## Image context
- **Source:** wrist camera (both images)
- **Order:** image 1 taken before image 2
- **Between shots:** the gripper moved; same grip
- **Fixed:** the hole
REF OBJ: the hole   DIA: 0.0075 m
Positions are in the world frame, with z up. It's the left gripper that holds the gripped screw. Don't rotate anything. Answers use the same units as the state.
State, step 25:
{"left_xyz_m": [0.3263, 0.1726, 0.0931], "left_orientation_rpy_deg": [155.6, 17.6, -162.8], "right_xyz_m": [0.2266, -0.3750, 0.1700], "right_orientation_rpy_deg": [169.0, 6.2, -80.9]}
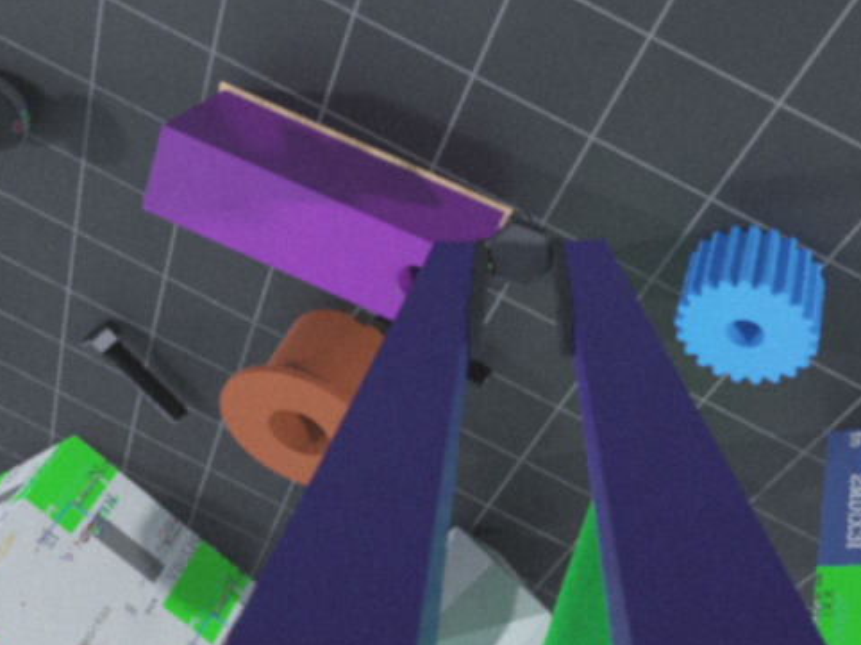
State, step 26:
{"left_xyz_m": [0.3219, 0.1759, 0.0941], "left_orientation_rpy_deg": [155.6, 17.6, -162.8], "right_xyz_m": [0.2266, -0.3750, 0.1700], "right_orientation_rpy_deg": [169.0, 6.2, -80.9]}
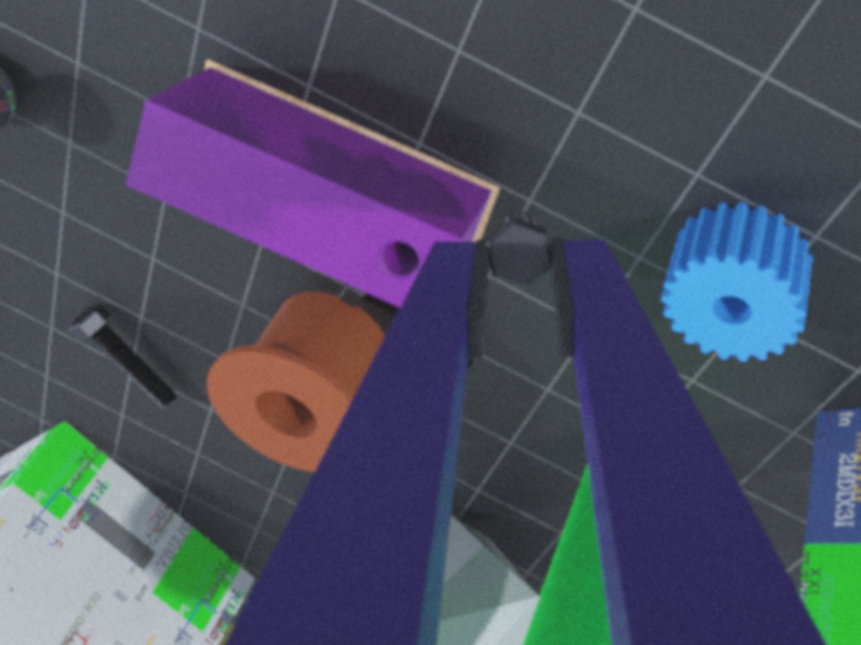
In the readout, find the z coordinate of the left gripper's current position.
0.0941
